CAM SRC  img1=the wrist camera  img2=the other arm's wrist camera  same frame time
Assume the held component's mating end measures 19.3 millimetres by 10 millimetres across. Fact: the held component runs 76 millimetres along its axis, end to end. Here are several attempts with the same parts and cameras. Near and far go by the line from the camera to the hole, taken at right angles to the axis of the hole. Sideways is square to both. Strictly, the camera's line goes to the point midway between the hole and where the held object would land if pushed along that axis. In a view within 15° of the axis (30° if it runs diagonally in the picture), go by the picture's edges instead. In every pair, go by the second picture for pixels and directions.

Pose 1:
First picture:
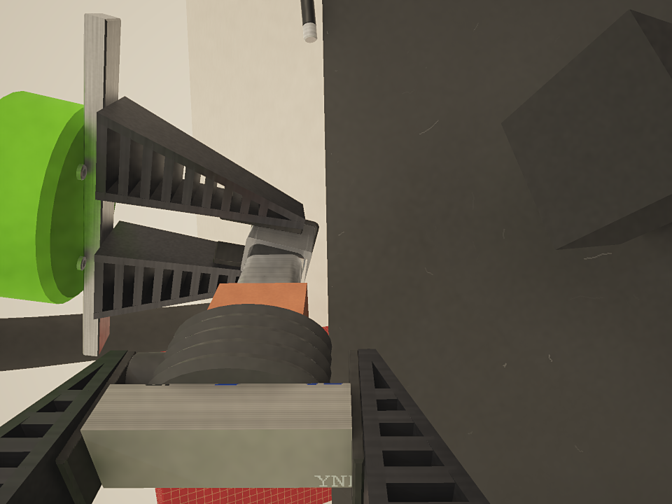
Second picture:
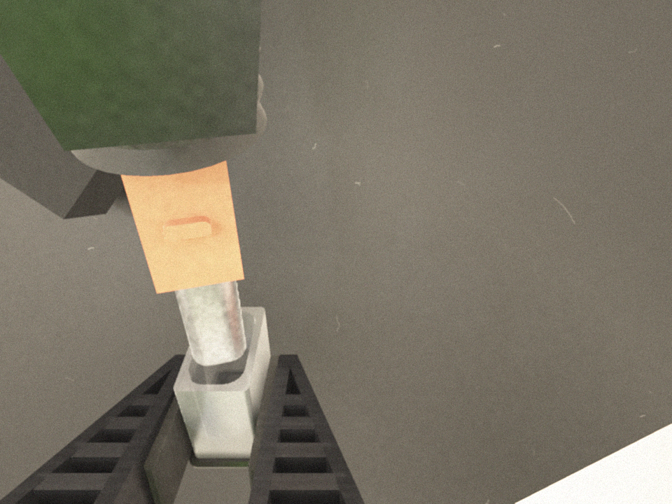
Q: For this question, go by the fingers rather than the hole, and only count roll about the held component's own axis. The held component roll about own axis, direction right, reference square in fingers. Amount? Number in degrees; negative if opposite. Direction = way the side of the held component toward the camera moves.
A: 0
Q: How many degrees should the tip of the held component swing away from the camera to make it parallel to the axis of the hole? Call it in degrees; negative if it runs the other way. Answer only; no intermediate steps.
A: 0
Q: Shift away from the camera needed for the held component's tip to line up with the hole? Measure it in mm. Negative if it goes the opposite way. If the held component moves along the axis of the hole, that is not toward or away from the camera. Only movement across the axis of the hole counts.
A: -0.2
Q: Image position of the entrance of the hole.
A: [223, 344]
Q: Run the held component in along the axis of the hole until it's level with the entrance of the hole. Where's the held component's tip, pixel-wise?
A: [221, 344]

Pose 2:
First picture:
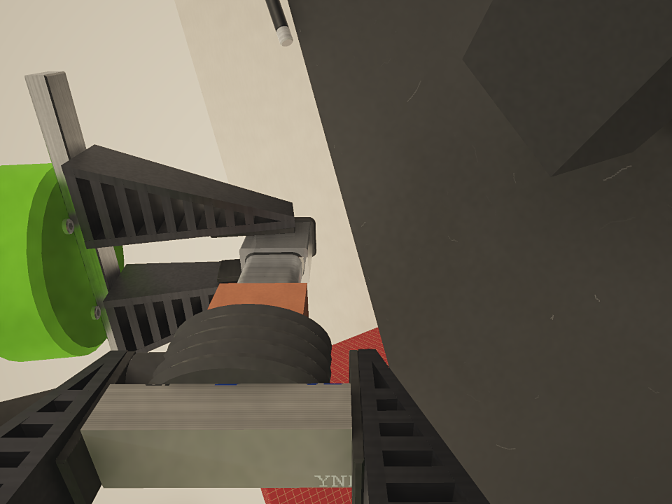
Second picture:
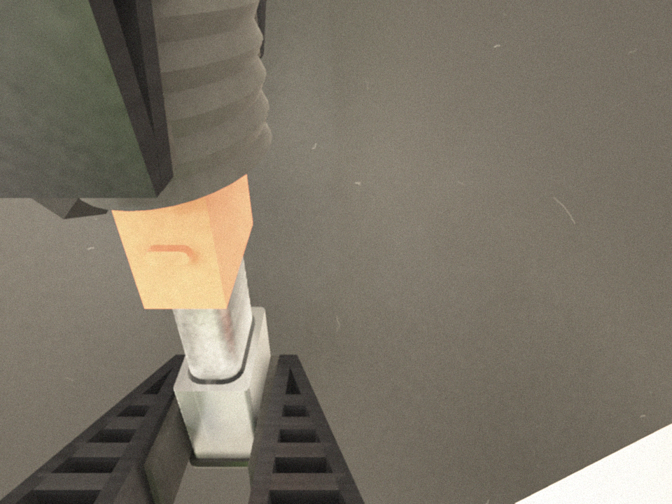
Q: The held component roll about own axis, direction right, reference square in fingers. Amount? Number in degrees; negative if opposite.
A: 0
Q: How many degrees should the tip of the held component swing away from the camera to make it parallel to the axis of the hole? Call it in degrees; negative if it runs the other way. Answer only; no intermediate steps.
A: 0
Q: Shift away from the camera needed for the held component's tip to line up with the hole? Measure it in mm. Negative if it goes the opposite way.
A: 0.0
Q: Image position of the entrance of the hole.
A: [223, 344]
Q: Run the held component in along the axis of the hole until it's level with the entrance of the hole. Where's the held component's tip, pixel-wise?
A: [223, 344]

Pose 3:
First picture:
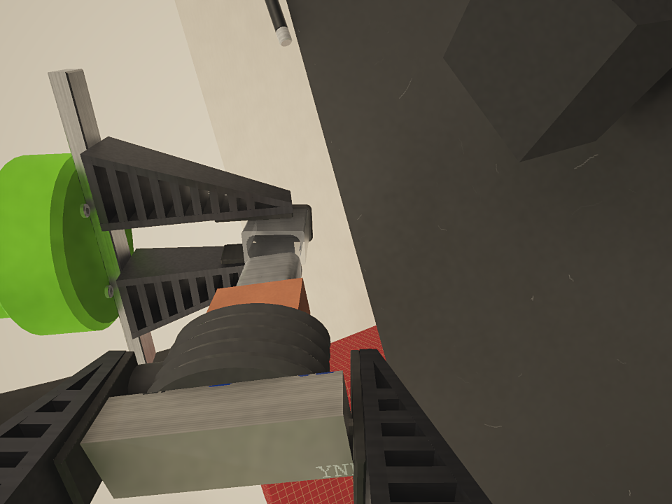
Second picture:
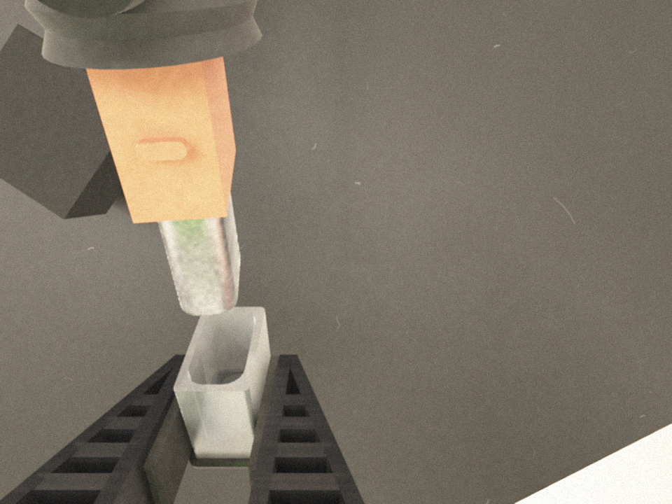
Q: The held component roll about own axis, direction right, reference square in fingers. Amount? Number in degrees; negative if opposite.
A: 8
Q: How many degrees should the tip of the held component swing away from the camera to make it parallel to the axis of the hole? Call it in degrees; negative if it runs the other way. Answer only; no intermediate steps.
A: 0
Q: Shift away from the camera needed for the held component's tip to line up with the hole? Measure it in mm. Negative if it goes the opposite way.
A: -2.1
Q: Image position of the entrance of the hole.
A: [223, 344]
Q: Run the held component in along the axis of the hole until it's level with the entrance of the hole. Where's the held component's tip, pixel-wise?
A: [224, 337]

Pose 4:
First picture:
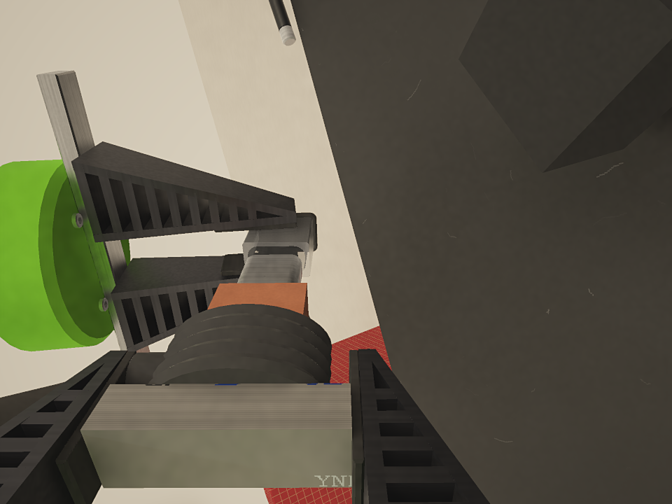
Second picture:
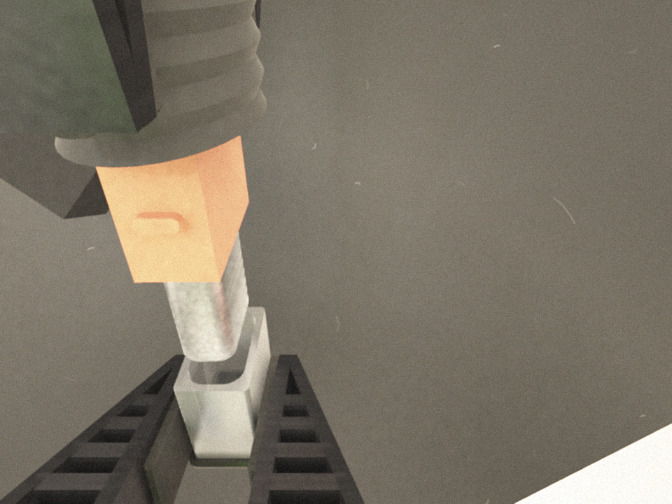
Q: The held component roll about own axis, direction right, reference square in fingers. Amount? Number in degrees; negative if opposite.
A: 0
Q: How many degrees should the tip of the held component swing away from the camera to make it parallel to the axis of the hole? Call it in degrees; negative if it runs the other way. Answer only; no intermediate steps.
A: 0
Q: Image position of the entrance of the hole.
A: [223, 344]
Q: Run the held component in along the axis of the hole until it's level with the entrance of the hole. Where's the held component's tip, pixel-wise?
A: [222, 344]

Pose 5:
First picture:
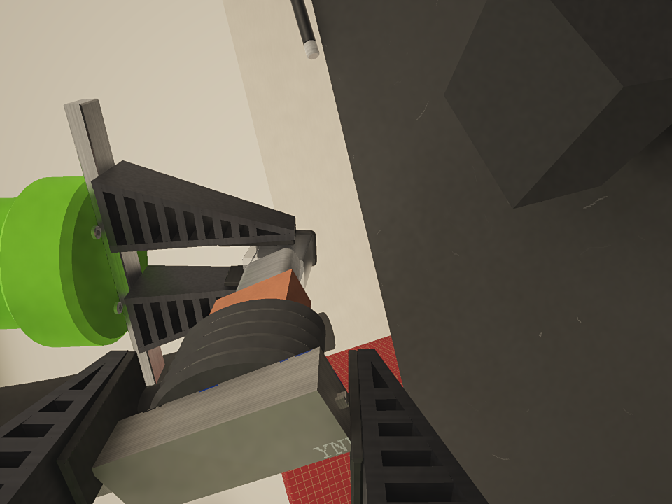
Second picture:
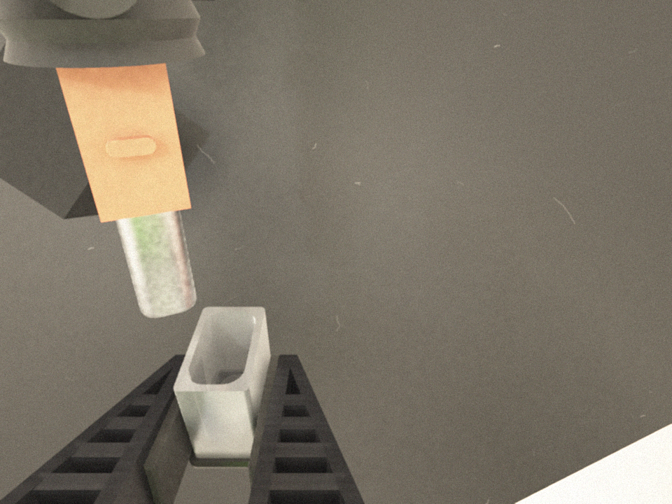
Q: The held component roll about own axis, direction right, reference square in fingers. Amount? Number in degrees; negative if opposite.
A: 24
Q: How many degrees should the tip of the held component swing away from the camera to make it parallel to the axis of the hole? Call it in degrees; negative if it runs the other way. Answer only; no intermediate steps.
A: 5
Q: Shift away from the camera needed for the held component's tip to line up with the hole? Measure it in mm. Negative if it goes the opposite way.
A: -7.4
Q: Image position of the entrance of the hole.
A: [223, 344]
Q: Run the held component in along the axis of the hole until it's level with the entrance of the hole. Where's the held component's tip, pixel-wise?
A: [178, 332]

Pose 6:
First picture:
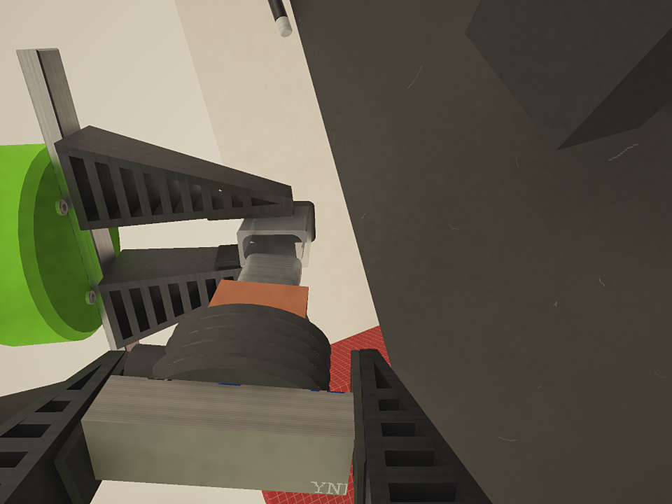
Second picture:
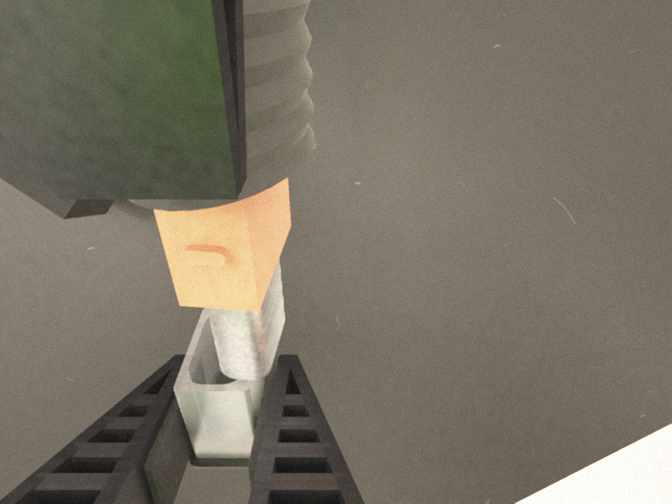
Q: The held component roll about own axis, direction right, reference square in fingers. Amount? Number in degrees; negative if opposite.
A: -6
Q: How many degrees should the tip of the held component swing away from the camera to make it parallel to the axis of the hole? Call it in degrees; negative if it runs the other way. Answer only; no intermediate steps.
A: 0
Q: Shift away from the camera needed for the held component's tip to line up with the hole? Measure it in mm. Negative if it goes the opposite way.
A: 2.0
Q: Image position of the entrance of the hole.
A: [223, 344]
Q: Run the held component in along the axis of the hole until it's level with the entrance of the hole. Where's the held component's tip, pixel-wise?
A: [255, 344]
